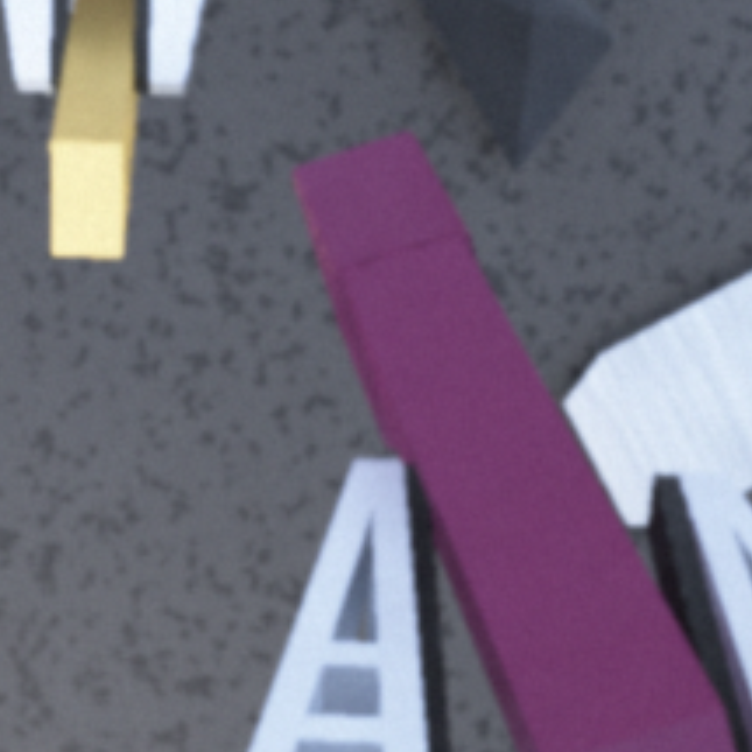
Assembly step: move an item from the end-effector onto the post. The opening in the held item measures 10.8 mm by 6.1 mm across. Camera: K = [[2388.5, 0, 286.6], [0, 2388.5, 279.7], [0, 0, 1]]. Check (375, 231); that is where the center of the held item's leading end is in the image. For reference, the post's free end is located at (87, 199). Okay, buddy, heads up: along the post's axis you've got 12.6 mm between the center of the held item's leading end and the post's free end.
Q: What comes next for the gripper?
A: Tilt the item's tail end 7° left and 7° away from the camera, pivoting on its leading end. Roll it 18° clockwise, as seen from its tail end. Move the item 2.3 cm left and 0.4 cm away from the camera. Then push it straight on.
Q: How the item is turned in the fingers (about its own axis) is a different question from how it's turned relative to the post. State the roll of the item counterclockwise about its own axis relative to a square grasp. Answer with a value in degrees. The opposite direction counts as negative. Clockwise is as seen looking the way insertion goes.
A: 19
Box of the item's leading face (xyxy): [288, 127, 460, 333]
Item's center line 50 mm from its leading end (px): (522, 546)
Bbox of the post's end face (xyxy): [51, 141, 122, 256]
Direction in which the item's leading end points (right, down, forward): [-0.14, -0.38, 0.91]
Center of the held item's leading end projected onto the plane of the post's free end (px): (368, 159)
